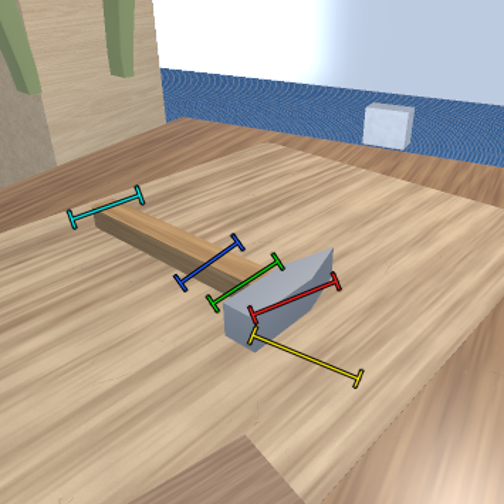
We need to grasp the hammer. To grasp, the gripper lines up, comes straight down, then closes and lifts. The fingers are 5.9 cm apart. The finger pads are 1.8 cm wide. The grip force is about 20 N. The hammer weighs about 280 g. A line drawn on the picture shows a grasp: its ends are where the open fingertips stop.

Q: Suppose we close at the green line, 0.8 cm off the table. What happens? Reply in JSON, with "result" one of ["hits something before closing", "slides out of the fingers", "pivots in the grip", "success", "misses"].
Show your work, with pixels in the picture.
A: Open fingertips: [212, 303] and [277, 261]
Way in: clear.
The fingers overlap it by 0.9 cm from their tips.
Width at the pads: 1.9 cm
Once gripped, the pads press on it head-on.
Weight: about 280 g
Center of mass: [266, 291], 1.9 cm horizontally from the middle of where it's gripped
The pads can hold that.
Answer: {"result": "success"}
